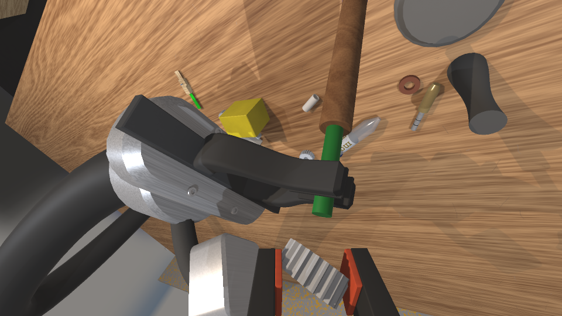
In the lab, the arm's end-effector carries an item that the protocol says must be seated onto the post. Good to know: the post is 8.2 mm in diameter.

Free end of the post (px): (321, 214)
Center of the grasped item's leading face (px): (318, 258)
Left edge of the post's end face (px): (311, 212)
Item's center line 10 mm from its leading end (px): (304, 283)
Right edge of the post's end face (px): (331, 216)
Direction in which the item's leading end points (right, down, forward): [0.57, -0.76, 0.30]
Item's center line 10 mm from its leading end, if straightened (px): (314, 287)
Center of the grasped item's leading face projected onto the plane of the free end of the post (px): (325, 215)
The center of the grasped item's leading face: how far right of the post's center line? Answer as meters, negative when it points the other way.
0.0015
